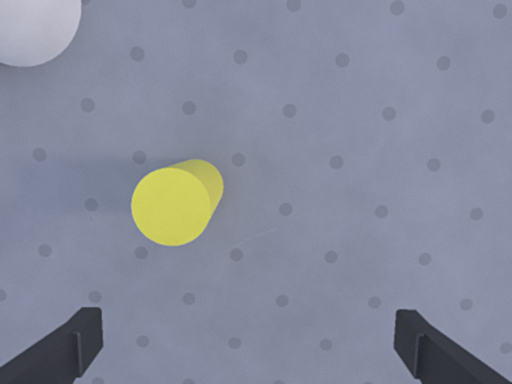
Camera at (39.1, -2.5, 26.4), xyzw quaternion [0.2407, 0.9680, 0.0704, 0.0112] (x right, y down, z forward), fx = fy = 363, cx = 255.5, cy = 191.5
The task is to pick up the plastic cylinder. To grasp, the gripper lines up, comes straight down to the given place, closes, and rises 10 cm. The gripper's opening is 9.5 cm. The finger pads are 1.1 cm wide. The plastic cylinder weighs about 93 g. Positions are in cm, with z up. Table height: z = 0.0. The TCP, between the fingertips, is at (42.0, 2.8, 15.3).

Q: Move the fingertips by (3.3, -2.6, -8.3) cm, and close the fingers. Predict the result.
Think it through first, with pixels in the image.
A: Open fingertips: (88, 237) and (261, 239)
Their height above the table: 6.9 cm
Way in: clear.
The fingers overlap it by 1.4 cm from their tips.
They only catch its edge, so the first finger pushes it aside.
Answer: A finger catches its edge, and pushes it aside.

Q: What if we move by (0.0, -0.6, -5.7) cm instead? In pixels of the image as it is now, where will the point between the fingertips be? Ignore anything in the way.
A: (243, 256)

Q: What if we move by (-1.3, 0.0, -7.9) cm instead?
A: (271, 242)

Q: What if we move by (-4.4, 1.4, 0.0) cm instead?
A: (390, 303)

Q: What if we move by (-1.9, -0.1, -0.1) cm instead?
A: (299, 299)
